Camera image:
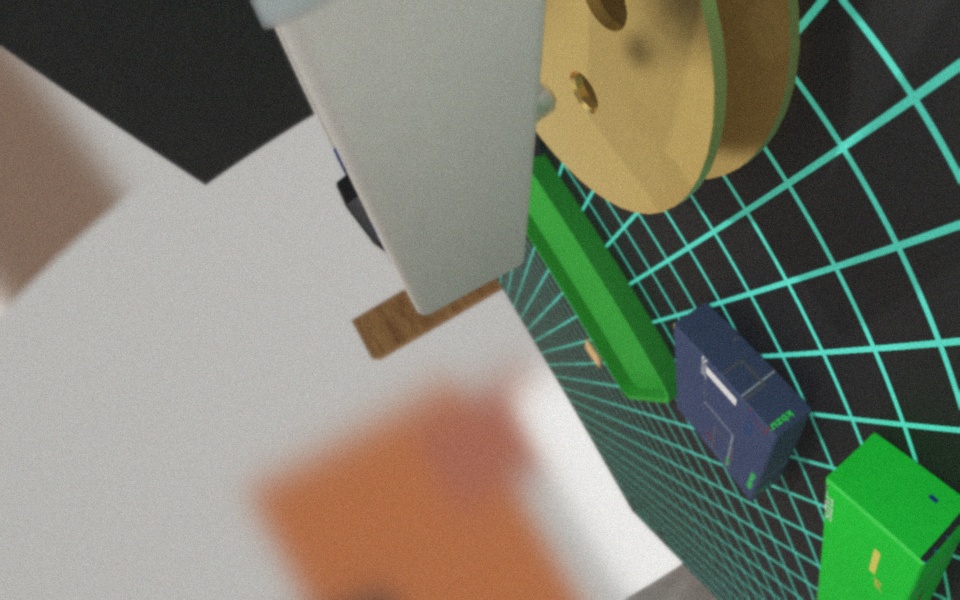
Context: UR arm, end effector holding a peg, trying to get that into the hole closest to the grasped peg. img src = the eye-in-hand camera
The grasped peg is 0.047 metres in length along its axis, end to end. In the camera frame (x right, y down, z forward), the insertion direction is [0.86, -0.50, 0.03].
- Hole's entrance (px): (583,92)
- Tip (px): (547,91)
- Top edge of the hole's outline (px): (574,74)
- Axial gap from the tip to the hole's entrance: 12 mm
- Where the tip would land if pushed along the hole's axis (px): (592,70)
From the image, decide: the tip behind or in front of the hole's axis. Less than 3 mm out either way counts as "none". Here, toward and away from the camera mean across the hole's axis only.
In front
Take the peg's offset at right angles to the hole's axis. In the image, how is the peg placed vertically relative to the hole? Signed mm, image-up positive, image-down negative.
+4 mm
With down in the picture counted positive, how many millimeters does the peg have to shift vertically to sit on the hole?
4 mm
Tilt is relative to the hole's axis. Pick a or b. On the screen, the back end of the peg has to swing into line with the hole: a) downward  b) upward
b
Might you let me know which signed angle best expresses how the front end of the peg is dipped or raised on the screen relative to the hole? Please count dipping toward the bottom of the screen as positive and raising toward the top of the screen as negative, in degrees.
-6°
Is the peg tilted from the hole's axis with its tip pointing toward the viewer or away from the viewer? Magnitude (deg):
2° toward
